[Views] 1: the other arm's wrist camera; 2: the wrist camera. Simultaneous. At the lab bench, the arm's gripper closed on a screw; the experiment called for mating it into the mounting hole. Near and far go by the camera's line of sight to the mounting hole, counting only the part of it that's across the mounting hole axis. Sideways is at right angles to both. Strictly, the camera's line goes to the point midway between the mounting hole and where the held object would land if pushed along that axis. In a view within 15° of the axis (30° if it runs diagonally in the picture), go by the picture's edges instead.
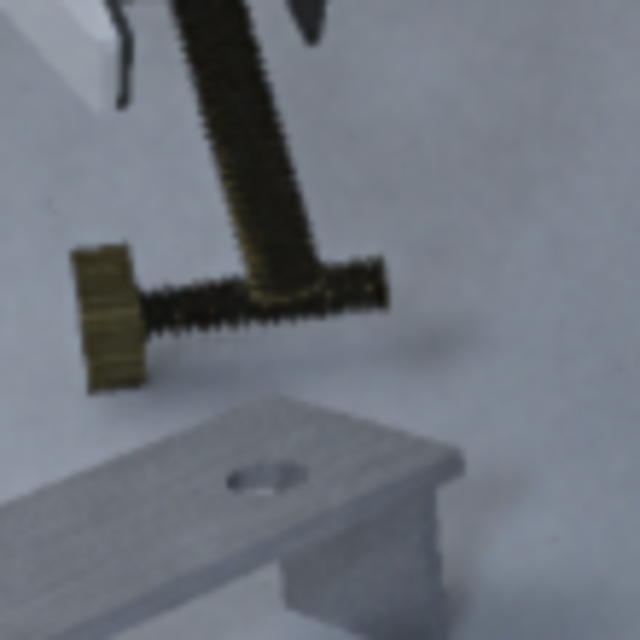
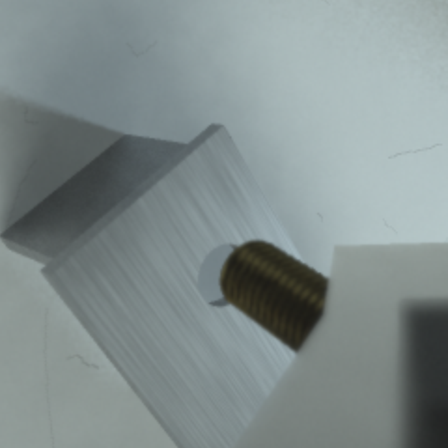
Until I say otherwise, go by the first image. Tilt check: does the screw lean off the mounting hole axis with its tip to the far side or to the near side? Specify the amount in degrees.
near side, 3°
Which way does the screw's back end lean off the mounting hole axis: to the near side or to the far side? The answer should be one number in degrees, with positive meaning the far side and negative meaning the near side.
3
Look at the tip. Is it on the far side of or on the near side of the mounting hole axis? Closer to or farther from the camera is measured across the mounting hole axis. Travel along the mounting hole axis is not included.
far side
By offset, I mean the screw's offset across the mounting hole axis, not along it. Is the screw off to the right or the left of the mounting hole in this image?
The right
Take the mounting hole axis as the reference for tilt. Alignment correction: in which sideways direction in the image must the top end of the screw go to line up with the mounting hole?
Right
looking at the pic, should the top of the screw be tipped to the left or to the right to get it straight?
right
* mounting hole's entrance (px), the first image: [267, 477]
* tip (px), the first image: [289, 290]
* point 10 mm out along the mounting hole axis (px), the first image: [259, 401]
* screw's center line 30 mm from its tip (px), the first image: [224, 60]
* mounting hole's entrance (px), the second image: [224, 275]
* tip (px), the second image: [249, 272]
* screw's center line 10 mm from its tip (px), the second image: [289, 299]
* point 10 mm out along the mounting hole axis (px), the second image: [262, 287]
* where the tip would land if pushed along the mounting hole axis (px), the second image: [170, 246]
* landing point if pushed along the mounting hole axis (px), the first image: [304, 441]
